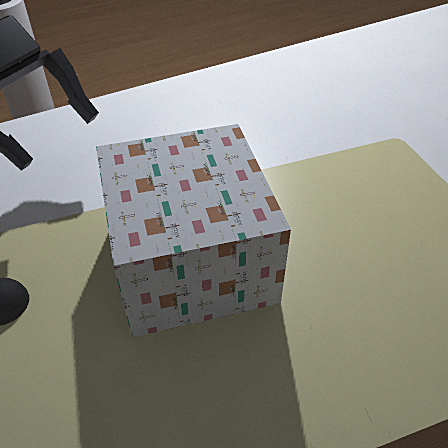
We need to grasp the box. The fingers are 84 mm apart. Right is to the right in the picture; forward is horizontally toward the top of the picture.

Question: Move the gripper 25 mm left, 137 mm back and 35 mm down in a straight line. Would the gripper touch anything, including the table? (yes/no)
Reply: no
